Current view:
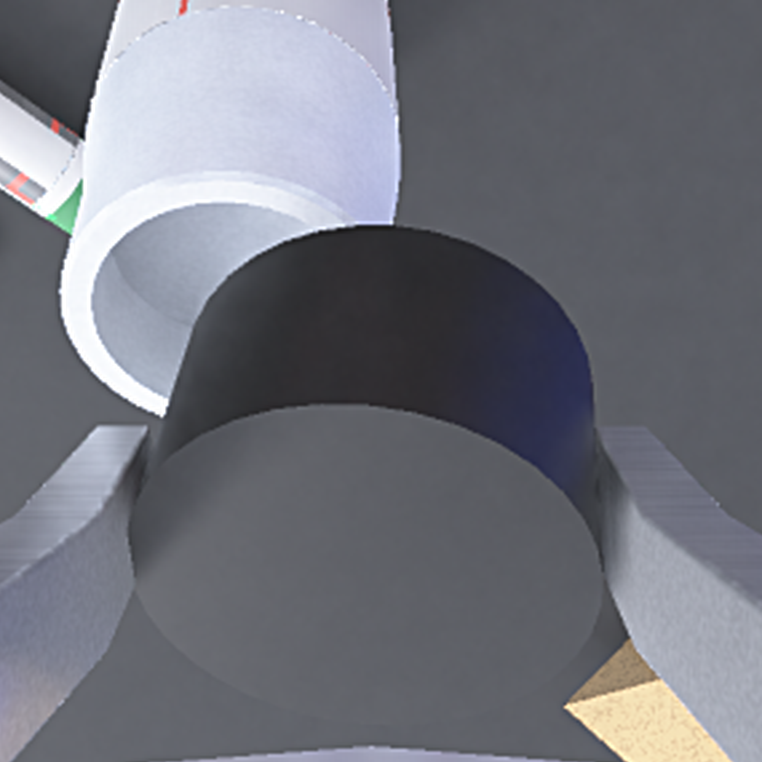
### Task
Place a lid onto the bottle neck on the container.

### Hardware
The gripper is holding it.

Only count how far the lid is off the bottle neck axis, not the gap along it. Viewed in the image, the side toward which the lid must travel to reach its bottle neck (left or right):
Left
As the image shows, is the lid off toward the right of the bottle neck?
Yes
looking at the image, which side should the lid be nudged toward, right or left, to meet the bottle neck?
left
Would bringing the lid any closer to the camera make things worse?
Yes
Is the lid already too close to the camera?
Yes
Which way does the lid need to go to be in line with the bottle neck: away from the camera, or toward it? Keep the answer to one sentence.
It needs to go away from the camera.
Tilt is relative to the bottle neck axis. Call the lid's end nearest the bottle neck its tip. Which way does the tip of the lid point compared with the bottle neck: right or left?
Right
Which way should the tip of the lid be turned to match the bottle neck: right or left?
Left
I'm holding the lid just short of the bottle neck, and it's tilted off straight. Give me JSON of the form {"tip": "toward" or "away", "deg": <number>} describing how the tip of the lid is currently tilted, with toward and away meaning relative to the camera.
{"tip": "away", "deg": 2}
